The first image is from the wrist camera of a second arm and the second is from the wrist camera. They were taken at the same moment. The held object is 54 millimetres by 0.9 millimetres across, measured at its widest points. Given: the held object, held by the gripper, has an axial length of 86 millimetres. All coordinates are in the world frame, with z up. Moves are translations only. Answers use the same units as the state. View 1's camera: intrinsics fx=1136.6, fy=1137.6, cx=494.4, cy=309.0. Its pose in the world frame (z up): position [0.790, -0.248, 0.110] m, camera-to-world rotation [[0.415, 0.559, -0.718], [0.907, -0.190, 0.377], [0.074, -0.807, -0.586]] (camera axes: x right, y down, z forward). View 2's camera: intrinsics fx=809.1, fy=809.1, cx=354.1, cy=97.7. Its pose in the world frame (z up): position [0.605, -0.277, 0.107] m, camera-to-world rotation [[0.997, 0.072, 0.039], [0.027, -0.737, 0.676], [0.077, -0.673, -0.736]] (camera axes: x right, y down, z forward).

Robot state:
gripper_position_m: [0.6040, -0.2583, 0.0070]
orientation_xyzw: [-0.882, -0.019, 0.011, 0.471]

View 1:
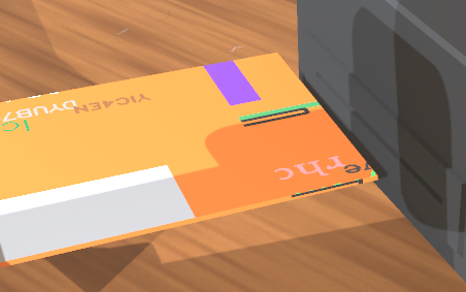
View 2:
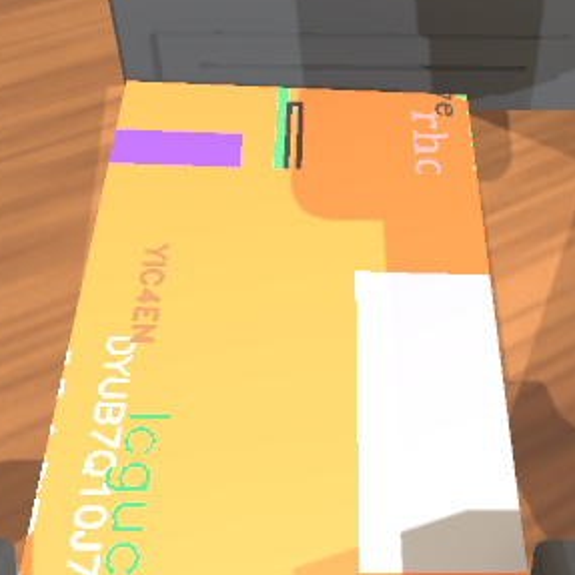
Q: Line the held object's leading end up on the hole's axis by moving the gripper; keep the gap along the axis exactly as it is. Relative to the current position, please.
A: [0.0112, 0.0010, -0.0001]
